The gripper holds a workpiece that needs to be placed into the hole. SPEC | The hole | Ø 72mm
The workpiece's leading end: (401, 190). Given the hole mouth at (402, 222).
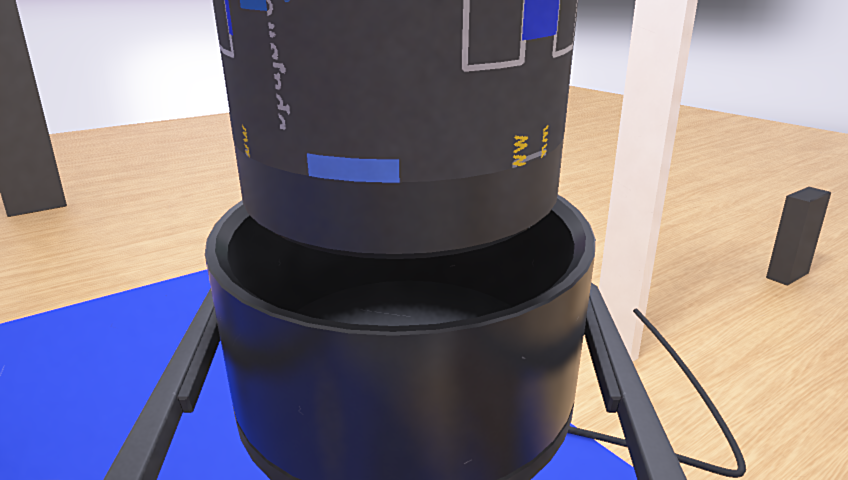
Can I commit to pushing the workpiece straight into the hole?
Yes. It's lined up and straight, so push it straight in.
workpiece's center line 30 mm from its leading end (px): (398, 39)
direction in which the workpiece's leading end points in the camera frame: [0.00, 0.89, 0.45]
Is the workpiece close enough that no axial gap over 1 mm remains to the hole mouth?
no
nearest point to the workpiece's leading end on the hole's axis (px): (401, 190)
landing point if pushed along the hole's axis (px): (402, 222)
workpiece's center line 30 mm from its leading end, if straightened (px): (398, 39)
